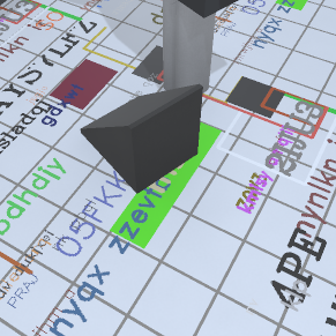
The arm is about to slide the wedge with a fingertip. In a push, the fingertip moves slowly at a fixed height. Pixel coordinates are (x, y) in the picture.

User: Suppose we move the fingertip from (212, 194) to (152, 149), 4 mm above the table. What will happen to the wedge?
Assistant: It slides along with almost no turn.

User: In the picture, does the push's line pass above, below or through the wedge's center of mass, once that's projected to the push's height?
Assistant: Through it
